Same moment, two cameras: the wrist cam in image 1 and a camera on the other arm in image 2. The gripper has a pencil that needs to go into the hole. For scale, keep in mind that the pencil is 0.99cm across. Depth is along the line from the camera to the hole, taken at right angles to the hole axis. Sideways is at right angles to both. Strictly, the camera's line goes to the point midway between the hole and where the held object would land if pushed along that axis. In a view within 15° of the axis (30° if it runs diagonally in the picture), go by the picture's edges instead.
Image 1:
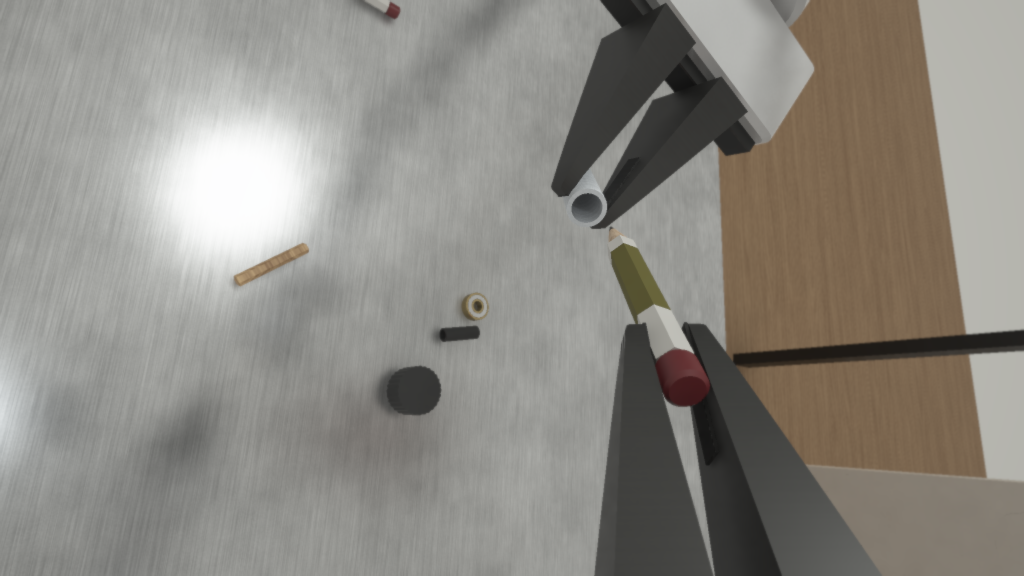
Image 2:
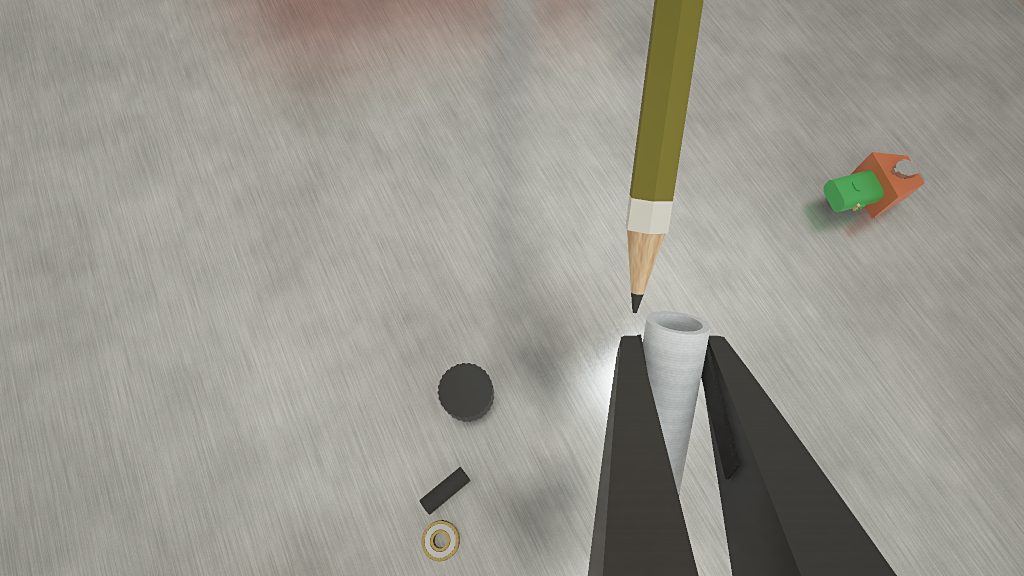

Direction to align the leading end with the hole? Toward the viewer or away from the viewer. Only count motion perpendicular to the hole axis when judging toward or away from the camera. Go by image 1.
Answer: toward
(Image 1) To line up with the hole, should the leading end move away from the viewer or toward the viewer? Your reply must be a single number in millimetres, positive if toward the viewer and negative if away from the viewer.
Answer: 9.6
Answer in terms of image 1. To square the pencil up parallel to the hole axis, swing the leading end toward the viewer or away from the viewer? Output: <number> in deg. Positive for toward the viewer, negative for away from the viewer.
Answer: 0
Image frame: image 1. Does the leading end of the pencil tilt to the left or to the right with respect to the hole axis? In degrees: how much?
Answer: 0 degrees
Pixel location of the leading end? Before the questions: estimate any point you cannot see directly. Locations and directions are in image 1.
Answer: (610, 227)
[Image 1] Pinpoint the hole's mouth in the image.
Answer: (586, 208)
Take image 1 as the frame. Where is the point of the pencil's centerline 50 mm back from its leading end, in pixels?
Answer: (640, 291)
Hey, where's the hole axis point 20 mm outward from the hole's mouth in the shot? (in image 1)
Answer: (594, 228)
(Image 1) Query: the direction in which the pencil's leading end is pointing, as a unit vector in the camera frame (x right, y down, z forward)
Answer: [-0.01, -0.45, 0.89]
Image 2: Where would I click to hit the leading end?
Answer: (634, 312)
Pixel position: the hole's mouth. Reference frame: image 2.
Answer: (677, 322)
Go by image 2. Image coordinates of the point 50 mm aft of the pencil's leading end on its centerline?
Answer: (667, 79)
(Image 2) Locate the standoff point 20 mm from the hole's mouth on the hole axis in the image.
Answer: (692, 238)
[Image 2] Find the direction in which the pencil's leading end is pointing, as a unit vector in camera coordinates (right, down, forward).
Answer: [-0.06, 0.95, 0.31]
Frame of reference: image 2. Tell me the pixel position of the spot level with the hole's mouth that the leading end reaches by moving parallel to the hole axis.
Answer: (633, 321)
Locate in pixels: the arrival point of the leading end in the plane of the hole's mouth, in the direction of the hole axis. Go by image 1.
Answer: (609, 225)
